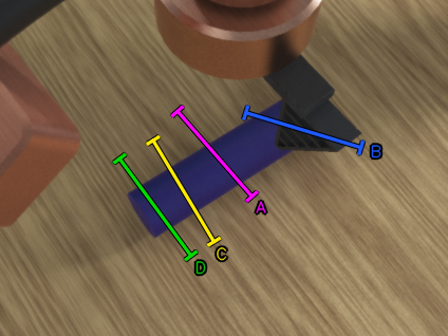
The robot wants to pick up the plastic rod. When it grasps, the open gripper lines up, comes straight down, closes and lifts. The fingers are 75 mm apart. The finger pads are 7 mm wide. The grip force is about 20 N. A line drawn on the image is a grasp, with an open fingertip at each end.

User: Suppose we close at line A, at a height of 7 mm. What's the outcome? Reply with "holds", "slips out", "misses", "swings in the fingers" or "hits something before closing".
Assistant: holds
